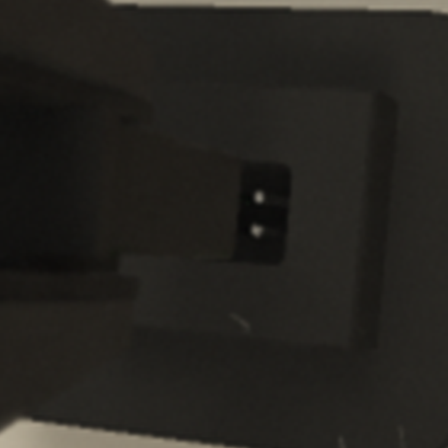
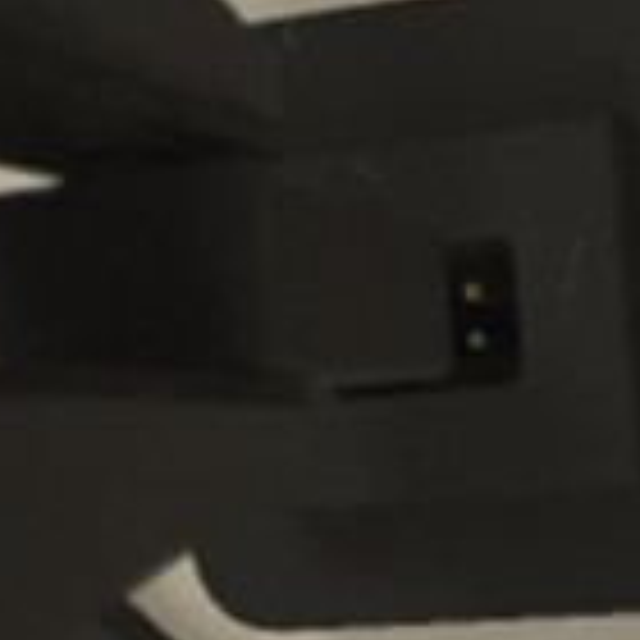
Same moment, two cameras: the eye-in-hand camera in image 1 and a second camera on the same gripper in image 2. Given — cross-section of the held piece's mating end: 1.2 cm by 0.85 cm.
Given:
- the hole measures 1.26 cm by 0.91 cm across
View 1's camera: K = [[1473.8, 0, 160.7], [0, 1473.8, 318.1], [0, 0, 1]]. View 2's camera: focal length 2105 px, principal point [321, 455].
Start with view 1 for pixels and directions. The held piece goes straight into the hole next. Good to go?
Yes. It's lined up and straight, so push it straight in.
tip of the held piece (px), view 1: [168, 202]
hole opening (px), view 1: [220, 210]
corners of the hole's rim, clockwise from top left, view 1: [158, 155], [293, 163], [284, 267], [150, 256]
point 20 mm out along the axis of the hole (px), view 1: [136, 197]
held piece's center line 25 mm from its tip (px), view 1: [32, 181]
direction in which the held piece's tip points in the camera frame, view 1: [0.36, -0.02, 0.93]
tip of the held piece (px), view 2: [347, 310]
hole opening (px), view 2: [420, 319]
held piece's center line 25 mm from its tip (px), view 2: [156, 285]
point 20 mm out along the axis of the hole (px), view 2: [303, 304]
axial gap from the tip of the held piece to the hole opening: 13 mm
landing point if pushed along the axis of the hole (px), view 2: [420, 319]
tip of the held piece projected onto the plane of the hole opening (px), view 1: [220, 210]
